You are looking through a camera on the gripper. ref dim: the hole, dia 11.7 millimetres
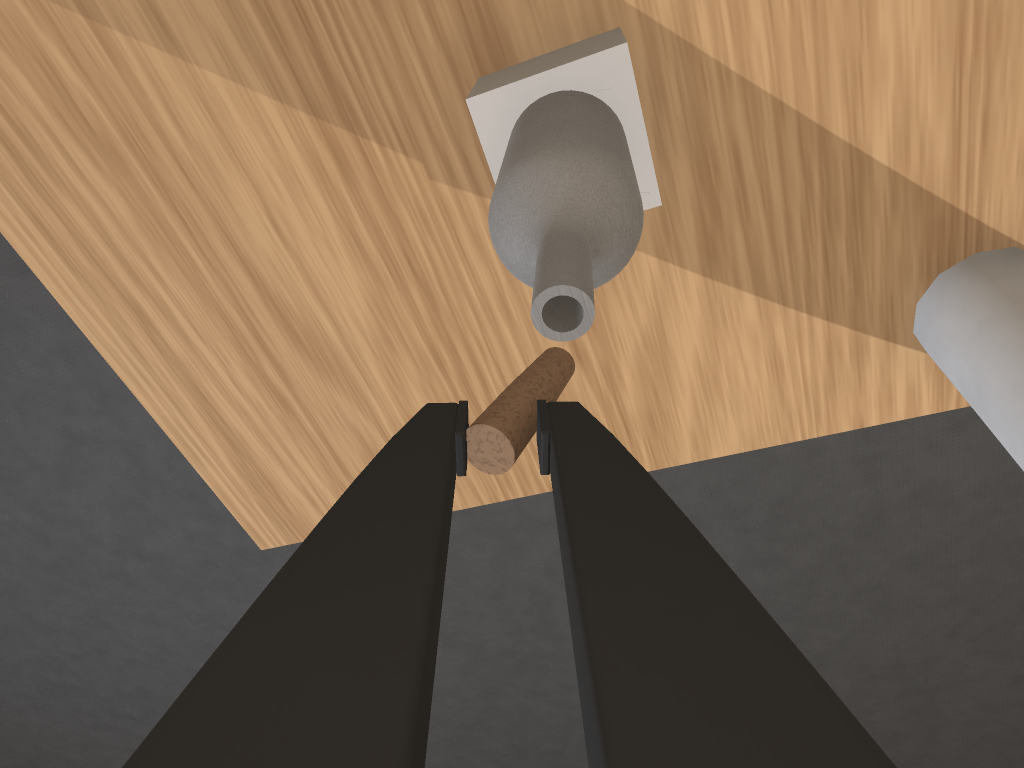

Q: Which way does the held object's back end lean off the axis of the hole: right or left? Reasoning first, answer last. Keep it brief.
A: Tip at (557, 364)
30 mm back along its center line: (510, 422)
If it were straight, that would be at (555, 440)
The difference has a component of 45.1 px left
At about 4.64 px/mm, that's 45.1 / 4.64 = 9.7 mm
Its back end leans asin(9.7 / 30) = 19° that way, so its tip points right
So: Left
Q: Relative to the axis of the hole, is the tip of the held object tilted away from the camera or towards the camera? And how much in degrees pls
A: Away, 6°
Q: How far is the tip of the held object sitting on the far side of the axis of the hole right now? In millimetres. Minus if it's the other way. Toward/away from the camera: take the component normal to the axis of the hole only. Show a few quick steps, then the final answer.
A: Tip at (557, 364), hole at (562, 314)
Gap along the axis ≈ 21.8 mm
Pushed straight in, it lands at (559, 321)
Its miss has a component of 7.4 px away from the camera
Scale that way ≈ 3.15 px/mm
Offset = 7.4 / 3.15 = 2.3 mm
So: 2.3
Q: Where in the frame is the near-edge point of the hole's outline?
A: (563, 295)
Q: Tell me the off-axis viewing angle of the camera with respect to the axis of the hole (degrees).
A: 29°
